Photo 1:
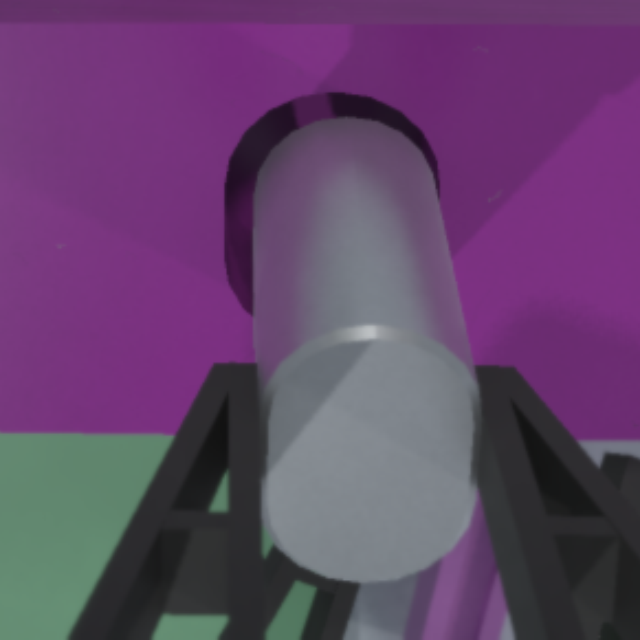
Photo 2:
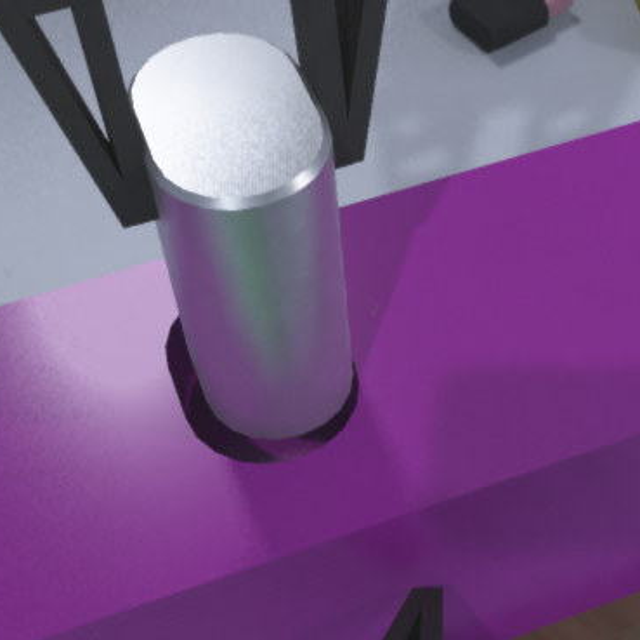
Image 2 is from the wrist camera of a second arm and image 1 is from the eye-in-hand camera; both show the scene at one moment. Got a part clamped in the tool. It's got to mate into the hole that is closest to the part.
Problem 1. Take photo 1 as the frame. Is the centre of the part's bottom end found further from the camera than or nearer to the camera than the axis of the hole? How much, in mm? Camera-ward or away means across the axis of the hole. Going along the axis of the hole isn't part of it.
0.2 mm further
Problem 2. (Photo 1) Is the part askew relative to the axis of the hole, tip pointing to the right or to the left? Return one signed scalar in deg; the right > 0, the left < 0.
0
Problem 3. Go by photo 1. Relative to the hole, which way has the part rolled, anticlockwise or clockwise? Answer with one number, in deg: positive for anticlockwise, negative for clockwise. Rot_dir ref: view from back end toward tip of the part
0
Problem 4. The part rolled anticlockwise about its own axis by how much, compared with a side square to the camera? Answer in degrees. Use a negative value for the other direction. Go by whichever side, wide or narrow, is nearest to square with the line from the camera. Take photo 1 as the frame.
-7
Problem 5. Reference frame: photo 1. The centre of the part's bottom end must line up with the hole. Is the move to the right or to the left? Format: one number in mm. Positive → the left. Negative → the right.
1.2
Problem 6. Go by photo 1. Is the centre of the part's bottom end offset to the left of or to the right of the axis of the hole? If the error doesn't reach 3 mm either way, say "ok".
ok
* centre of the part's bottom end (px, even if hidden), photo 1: [342, 228]
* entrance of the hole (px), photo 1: [330, 222]
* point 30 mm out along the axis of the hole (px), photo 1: [346, 380]
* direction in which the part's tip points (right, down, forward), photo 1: [0.04, -0.43, 0.90]
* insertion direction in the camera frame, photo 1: [0.04, -0.43, 0.90]
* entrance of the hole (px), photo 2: [261, 365]
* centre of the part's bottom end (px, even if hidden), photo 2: [269, 357]
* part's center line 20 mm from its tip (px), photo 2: [250, 253]
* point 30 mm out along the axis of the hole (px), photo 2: [230, 201]
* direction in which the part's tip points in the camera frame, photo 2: [0.02, 0.58, 0.82]
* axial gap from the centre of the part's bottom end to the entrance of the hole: 1.1 mm
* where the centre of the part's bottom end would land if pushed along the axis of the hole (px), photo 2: [270, 363]
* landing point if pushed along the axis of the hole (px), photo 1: [342, 223]
